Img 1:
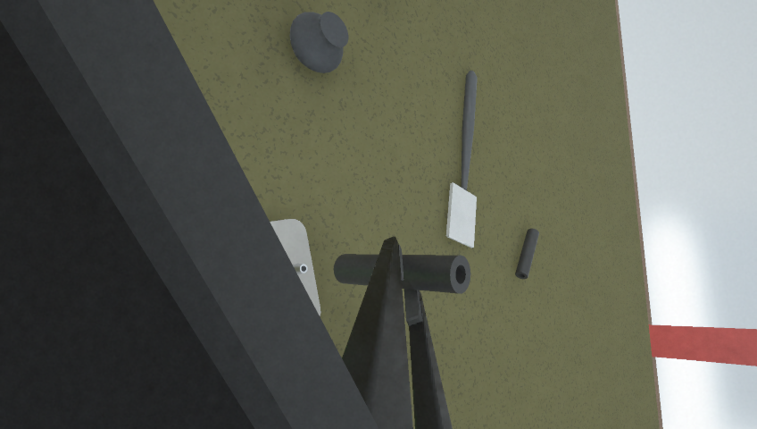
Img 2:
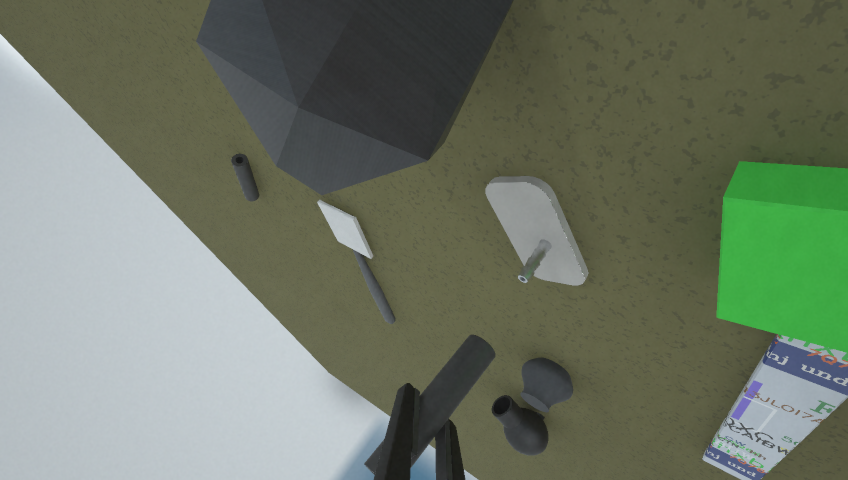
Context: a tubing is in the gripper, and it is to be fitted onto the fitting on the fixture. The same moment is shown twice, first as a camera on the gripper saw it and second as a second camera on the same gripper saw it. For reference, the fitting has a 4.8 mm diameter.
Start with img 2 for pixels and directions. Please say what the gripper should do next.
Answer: Swing the tubing's tail end 5 deg to the right and 3 deg away from the viewer, pivoting on its leading end. Move the tubing 1.1 mm to the left and 2.3 mm away from the viewer. Then push it straight on.
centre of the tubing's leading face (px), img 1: (344, 268)
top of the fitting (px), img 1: (303, 268)
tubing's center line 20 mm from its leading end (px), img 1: (385, 270)
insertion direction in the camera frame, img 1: [-0.71, 0.13, 0.70]
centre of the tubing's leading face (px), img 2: (482, 345)
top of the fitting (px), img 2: (522, 279)
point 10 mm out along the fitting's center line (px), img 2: (508, 300)
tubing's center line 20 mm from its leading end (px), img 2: (443, 395)
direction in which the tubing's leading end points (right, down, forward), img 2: [0.63, -0.64, 0.45]
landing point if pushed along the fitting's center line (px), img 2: (526, 278)
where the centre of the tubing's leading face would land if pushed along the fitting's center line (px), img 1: (299, 272)
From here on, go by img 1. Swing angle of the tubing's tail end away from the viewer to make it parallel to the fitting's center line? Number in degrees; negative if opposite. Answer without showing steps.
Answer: -2
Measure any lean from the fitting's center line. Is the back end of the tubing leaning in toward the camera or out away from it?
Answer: away
